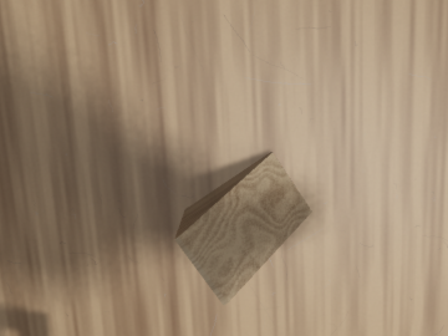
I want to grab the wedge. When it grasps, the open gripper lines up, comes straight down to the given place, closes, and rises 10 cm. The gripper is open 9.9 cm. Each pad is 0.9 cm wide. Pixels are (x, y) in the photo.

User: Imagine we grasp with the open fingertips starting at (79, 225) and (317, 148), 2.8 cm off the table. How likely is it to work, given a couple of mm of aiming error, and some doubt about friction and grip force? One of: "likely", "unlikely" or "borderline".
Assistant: unlikely
